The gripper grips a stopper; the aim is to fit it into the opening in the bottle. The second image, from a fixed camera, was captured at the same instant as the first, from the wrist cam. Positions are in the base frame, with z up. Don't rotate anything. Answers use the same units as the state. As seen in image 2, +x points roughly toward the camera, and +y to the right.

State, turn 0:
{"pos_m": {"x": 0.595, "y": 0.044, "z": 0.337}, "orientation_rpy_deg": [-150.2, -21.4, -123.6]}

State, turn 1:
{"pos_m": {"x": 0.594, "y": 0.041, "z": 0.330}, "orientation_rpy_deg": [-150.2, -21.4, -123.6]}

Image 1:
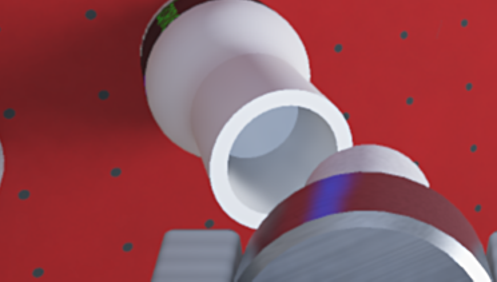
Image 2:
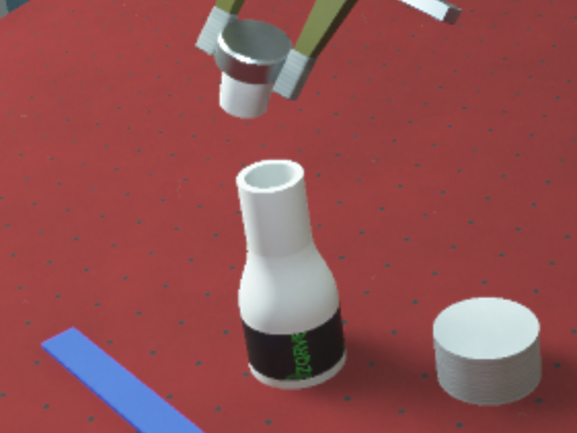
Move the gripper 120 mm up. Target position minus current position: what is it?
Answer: {"x": 0.000, "y": 0.000, "z": 0.120}
